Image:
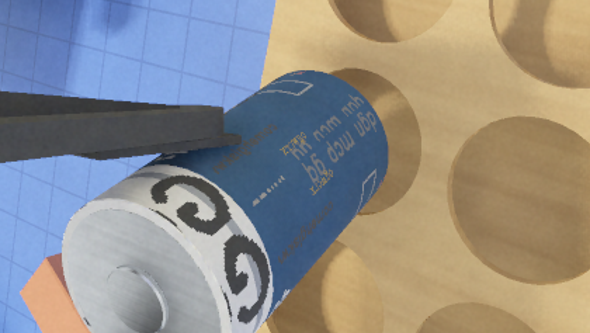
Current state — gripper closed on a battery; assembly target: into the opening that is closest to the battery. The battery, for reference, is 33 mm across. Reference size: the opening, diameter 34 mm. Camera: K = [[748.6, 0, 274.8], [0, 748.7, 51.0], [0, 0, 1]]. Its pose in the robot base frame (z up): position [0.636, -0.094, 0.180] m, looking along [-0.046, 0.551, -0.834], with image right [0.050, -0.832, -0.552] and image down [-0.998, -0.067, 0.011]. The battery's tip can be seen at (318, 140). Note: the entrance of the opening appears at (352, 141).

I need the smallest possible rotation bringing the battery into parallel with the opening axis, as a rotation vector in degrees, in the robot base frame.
[-3, 16, 0]
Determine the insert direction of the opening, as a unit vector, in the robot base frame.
[0.00, 0.00, -1.00]
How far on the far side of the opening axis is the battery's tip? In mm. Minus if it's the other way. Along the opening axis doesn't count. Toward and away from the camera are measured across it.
+2
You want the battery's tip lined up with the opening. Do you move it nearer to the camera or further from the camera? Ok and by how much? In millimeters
Nearer, 2 mm
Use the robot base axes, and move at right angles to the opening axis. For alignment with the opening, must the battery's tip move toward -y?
Yes
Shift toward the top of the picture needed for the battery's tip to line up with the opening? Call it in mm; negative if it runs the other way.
-2
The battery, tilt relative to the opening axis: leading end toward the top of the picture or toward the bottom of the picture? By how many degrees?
Up, 17 degrees
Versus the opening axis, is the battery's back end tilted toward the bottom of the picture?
Yes
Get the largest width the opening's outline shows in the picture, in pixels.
148 px
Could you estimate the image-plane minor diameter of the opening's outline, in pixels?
129 px
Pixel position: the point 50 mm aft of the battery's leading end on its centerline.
(182, 259)
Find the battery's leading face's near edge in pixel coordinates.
(384, 126)
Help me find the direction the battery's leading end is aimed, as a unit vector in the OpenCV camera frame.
[0.50, -0.30, 0.82]
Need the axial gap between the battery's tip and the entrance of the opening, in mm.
12 mm
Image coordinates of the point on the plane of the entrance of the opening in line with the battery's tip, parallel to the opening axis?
(344, 135)
